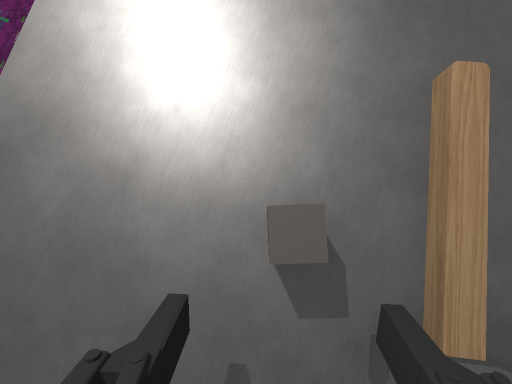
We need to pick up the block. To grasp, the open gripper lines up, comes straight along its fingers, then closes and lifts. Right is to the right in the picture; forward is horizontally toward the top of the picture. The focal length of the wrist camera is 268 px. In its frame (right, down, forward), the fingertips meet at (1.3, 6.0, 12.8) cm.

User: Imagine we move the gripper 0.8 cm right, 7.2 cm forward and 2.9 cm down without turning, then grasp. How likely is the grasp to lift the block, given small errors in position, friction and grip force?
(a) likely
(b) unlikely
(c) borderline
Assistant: c

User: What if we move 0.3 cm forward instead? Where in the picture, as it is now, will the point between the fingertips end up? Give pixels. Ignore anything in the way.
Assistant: (283, 310)

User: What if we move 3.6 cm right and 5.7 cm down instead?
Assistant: (329, 288)

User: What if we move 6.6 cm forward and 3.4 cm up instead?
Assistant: (286, 167)

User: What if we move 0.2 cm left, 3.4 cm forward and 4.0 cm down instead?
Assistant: (275, 240)
